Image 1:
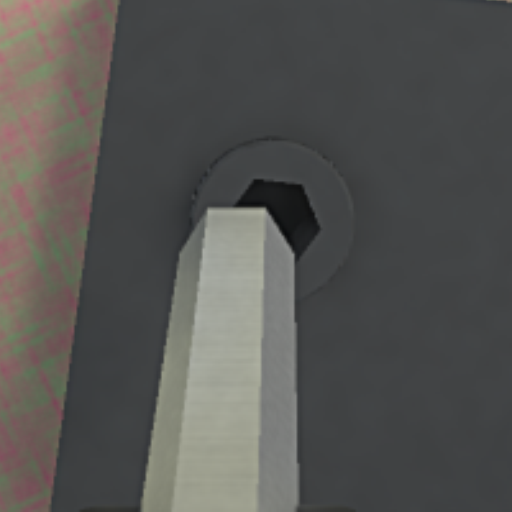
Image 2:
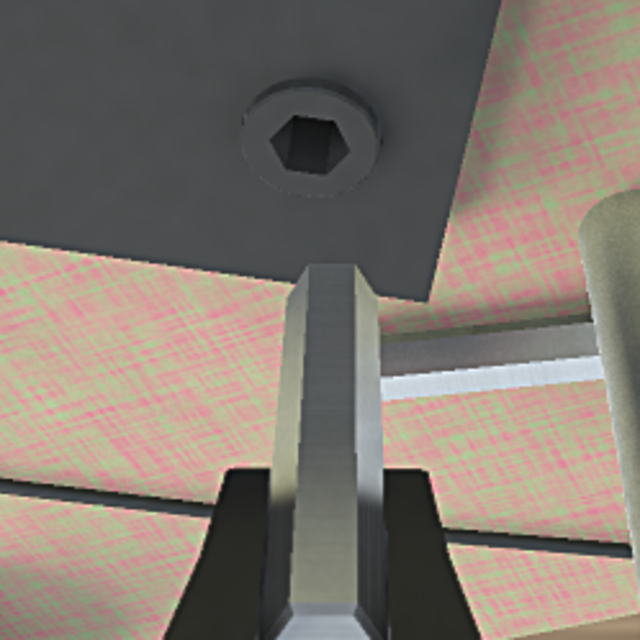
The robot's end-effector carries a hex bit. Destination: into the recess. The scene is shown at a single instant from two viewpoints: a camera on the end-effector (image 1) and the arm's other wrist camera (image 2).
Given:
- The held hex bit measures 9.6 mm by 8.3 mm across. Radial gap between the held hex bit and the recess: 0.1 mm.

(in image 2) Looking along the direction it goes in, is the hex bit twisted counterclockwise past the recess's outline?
Yes.
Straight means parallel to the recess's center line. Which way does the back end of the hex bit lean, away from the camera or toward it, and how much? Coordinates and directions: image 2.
Toward the camera, 15.8 degrees.
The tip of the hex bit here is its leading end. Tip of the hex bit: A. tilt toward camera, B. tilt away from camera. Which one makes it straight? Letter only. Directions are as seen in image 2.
A
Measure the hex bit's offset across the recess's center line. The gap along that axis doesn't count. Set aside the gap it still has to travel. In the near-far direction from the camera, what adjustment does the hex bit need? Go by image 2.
Move it nearer the camera.
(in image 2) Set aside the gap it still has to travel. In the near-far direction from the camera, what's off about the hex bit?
It's too far from the camera.
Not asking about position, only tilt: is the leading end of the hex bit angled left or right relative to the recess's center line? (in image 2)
left
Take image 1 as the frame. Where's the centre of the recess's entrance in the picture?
(273, 223)
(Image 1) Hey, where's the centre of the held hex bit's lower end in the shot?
(237, 250)
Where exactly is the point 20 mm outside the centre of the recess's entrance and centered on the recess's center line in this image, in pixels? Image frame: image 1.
(286, 269)
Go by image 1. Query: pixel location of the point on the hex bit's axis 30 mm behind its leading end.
(221, 479)
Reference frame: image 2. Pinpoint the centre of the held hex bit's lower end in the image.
(332, 295)
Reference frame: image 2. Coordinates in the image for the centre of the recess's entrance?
(310, 145)
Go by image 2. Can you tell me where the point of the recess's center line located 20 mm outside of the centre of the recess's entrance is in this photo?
(293, 263)
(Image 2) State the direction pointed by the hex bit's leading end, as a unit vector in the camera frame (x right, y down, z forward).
[0.00, -0.34, 0.94]
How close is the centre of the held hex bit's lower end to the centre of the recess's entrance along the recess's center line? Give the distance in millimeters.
22.3 mm
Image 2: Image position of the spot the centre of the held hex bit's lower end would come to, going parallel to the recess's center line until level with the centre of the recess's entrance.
(346, 161)
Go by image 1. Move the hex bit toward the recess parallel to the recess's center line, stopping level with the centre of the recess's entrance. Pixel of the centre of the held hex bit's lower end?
(230, 202)
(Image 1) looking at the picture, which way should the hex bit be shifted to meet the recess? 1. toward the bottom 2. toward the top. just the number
1
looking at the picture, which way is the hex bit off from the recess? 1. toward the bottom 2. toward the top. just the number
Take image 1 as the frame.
2
